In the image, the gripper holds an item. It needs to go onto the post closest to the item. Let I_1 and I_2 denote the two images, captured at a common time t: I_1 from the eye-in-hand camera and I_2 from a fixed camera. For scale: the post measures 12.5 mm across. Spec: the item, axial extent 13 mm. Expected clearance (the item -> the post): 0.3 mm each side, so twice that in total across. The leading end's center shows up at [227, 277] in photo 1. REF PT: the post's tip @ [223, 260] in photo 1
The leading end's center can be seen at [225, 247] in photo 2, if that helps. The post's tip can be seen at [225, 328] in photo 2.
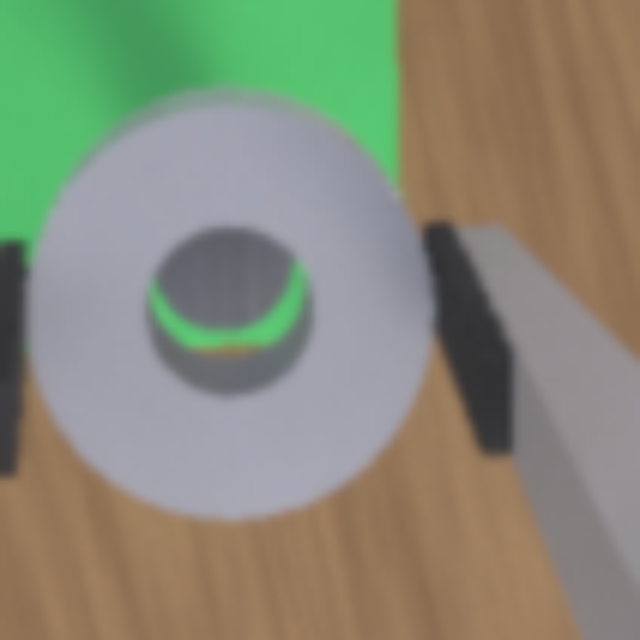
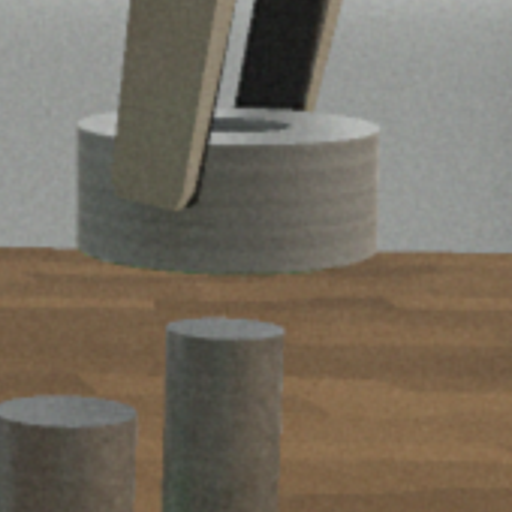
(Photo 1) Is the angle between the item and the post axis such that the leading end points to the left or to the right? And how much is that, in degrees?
Right, 2.1°

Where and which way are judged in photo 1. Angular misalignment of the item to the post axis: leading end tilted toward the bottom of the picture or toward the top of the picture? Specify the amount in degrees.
Down, 0.2°

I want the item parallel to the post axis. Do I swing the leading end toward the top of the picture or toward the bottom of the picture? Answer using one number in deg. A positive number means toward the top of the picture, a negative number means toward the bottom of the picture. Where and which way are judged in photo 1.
0.2
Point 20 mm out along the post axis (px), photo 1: [236, 309]
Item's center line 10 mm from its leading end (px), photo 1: [229, 302]
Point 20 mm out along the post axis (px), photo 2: [231, 140]
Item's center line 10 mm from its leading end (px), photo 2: [227, 153]
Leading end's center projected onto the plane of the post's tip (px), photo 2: [223, 328]
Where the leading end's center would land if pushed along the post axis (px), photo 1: [222, 257]
